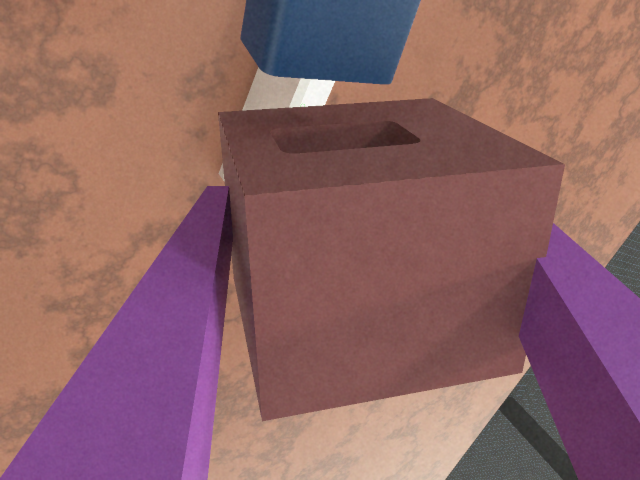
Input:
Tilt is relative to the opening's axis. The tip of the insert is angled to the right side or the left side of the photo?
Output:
It is angled to the left side.
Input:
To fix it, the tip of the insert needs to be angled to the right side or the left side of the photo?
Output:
It needs to be angled to the right side.
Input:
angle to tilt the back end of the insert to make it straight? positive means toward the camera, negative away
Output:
-12°
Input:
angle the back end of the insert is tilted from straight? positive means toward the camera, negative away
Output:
+12°
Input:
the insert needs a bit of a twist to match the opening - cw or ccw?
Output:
cw
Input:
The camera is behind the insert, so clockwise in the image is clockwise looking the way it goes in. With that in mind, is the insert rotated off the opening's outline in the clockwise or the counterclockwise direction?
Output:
It's rotated off in the counterclockwise direction.
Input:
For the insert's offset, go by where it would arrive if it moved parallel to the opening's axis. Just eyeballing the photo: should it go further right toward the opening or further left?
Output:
It should go further right.
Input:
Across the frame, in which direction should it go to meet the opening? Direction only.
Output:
right
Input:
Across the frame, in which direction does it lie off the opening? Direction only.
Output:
left
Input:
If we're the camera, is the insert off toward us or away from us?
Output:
away from us
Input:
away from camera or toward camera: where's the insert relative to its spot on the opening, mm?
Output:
away from camera, 1.6 mm
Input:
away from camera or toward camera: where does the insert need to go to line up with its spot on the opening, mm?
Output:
toward camera, 1.6 mm
